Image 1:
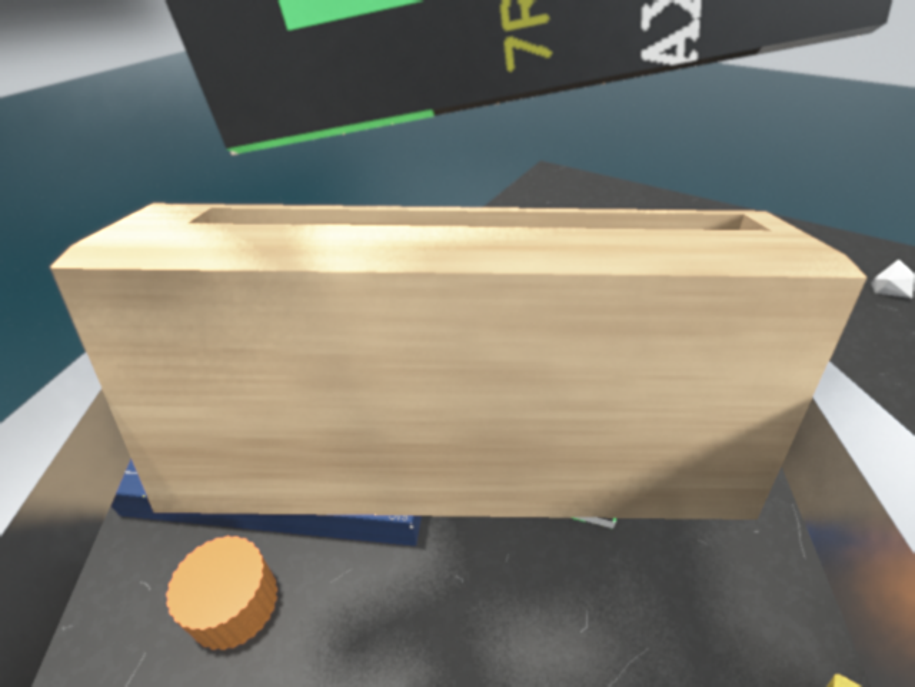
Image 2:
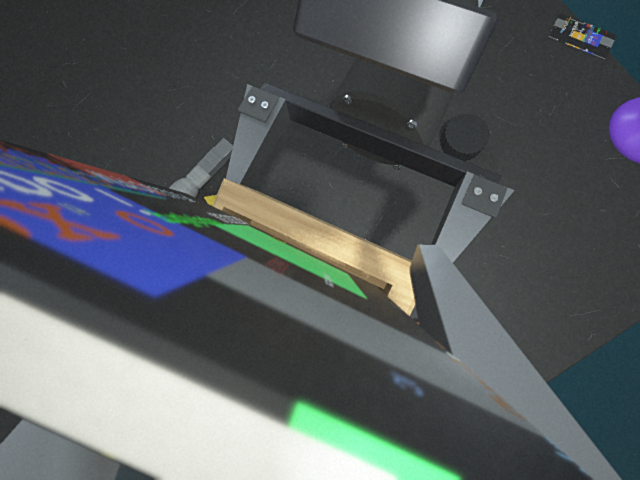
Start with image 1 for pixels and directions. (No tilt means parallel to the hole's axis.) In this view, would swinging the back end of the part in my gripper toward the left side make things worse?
Yes
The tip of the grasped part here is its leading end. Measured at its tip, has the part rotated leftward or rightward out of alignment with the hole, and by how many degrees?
Rightward, 10.5°
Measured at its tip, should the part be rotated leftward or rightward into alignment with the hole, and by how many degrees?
Leftward, 10.5°
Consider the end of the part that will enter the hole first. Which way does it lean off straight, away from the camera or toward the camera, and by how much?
Away from the camera, 4.2°
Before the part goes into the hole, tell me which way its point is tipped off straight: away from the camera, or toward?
Away
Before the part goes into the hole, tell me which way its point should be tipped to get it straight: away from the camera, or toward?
Toward
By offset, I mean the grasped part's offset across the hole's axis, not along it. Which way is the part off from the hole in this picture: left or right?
right
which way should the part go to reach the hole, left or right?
left
